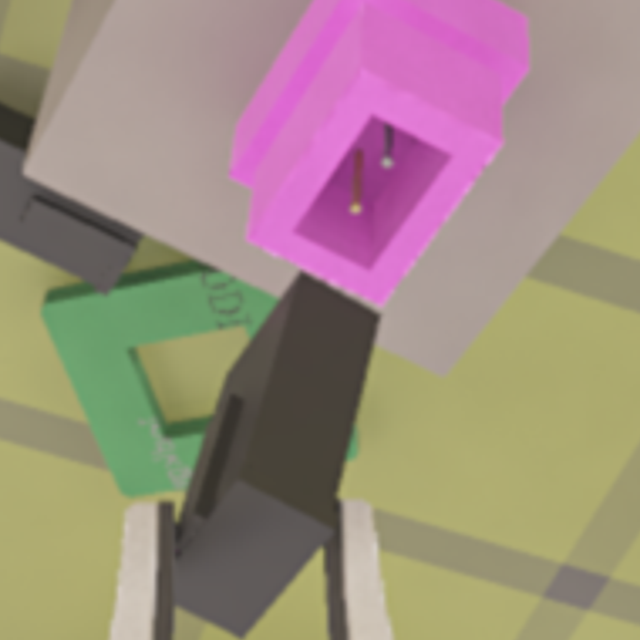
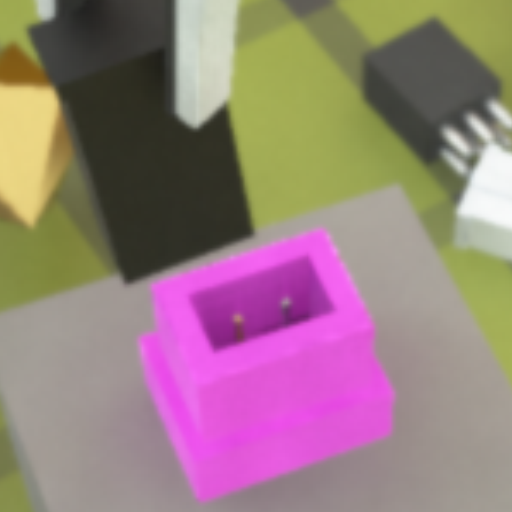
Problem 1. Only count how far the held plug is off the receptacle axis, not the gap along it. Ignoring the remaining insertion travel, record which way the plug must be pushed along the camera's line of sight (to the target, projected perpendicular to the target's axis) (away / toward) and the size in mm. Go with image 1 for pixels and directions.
Toward, 6.9 mm
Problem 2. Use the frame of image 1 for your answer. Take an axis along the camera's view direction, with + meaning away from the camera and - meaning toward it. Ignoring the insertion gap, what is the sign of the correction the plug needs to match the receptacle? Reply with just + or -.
-
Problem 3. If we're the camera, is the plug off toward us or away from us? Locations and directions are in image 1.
away from us
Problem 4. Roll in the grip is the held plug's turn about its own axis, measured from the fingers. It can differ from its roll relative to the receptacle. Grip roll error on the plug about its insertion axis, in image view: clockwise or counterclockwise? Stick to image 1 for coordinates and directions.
clockwise
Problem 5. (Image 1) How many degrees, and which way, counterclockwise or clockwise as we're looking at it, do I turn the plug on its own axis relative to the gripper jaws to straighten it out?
28.2 degrees counterclockwise
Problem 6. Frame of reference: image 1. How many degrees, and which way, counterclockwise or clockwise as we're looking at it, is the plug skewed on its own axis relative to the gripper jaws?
28.2 degrees clockwise
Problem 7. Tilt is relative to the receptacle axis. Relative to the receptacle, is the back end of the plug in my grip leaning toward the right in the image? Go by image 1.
No
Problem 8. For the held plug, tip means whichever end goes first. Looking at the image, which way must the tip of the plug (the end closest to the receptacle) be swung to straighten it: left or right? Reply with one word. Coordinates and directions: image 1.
left
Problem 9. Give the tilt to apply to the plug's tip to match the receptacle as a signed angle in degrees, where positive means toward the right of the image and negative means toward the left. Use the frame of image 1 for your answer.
-6.8°
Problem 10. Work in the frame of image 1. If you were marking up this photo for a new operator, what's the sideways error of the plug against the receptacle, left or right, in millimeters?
Left, 5.4 mm
